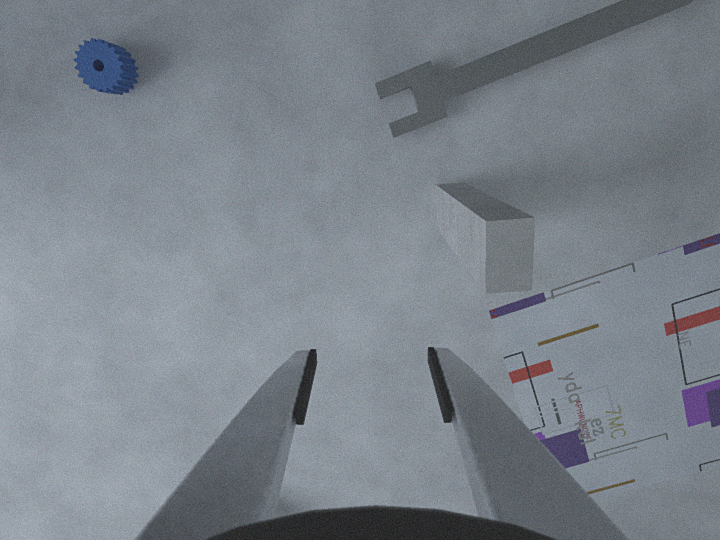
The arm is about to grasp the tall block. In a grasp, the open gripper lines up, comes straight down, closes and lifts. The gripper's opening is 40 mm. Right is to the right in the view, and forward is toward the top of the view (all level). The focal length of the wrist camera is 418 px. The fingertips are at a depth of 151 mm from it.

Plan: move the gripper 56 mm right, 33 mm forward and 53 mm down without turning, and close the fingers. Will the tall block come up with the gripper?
Yes

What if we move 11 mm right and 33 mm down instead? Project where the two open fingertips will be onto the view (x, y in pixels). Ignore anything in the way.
[351, 318] and [443, 316]

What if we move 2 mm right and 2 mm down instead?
[323, 352] and [432, 350]

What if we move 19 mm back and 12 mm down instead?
[321, 382] and [421, 380]

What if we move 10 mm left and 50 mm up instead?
[254, 456] and [414, 454]

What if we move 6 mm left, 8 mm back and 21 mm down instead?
[308, 346] and [404, 344]

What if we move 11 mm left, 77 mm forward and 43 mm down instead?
[295, 133] and [394, 130]

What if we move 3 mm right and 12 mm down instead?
[327, 340] and [429, 338]

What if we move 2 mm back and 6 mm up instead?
[315, 369] and [429, 367]
